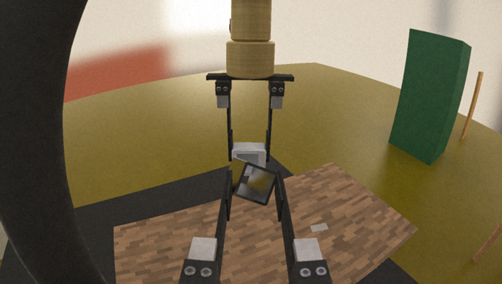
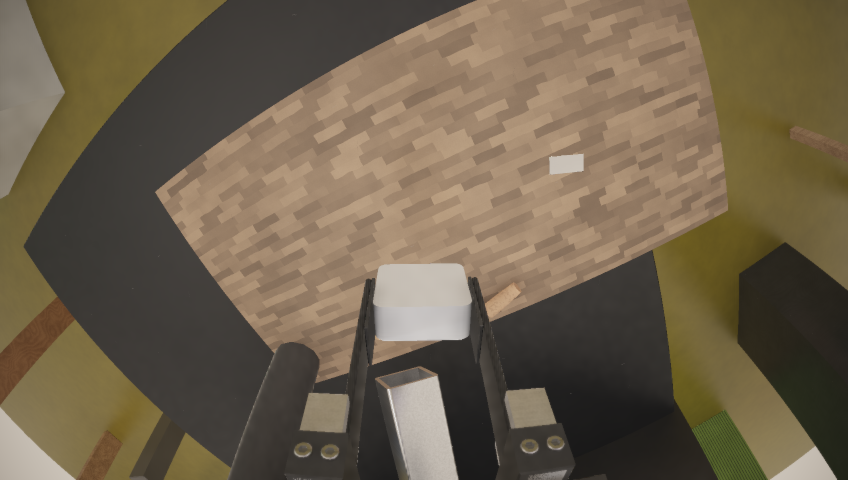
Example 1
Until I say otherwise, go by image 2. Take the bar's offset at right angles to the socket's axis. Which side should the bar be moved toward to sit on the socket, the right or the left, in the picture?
right
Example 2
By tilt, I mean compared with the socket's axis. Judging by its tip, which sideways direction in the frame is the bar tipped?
Left
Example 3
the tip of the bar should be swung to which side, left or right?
right
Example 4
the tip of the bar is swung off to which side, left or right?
left
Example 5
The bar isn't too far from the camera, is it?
No, it isn't.
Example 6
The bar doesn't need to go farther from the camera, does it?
Yes, it does.
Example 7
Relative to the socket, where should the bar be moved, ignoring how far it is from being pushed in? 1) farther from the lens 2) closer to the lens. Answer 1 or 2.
1
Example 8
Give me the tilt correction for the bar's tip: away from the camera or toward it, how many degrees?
Toward the camera, 27.1°
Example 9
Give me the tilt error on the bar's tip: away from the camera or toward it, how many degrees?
Away from the camera, 27.1°
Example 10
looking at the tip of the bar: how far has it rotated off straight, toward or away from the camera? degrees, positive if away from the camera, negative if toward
+27.1°
